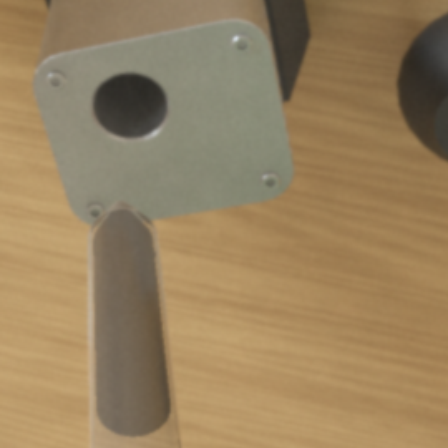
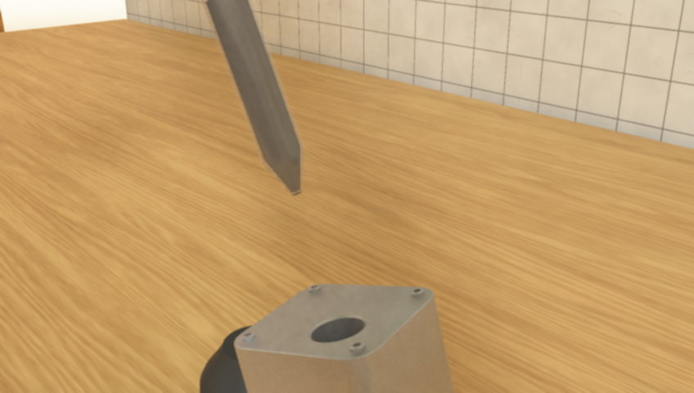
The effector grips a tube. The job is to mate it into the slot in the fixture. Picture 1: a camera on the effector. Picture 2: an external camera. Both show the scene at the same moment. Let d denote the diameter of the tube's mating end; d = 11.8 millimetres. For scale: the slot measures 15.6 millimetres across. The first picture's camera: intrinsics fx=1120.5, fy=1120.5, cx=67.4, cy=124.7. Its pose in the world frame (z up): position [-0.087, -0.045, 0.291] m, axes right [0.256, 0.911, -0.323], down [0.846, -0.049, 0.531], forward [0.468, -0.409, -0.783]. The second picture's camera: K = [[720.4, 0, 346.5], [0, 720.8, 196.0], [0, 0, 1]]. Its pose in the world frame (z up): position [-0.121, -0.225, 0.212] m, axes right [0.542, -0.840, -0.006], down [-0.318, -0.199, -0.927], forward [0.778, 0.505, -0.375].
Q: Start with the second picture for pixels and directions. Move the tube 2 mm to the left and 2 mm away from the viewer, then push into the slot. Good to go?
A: Not yet. That move goes the wrong way. Tilt the tube's rear end 5.9 degrees to the right, pivoting on its tip. Move the tube 2 mm to the right and 2 mm away from the viewer. Then guide it straight in.
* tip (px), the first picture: (120, 207)
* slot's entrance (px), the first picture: (130, 107)
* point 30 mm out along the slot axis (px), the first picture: (124, 186)
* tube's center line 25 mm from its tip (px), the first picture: (126, 288)
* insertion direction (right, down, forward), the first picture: [0.08, -0.50, 0.86]
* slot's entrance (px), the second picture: (337, 328)
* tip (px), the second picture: (297, 193)
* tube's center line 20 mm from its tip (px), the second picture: (270, 122)
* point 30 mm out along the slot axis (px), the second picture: (312, 227)
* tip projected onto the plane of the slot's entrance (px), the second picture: (331, 332)
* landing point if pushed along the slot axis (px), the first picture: (128, 97)

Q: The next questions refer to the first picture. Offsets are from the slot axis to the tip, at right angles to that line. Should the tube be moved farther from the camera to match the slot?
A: Yes

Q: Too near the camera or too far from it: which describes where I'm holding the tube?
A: Too near the camera.
